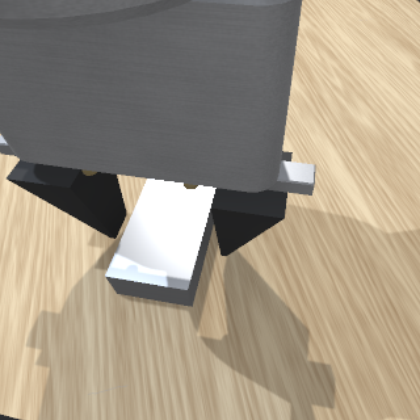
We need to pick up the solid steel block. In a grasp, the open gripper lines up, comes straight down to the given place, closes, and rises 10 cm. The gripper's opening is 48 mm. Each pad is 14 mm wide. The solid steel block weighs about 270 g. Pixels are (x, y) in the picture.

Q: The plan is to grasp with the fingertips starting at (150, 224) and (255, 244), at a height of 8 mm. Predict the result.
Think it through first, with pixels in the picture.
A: Way in: a finger hits the solid steel block at (141, 225).
Answer: A finger hits the solid steel block on the way in.
